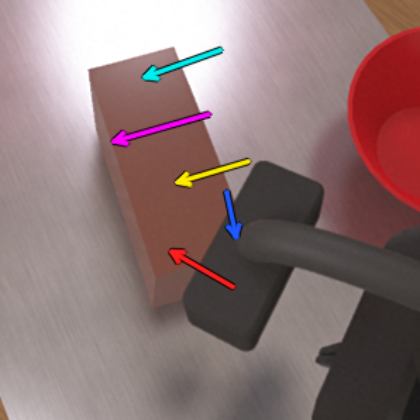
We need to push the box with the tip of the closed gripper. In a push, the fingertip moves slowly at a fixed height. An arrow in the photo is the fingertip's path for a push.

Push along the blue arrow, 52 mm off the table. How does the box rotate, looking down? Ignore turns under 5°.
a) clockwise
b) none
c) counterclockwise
b
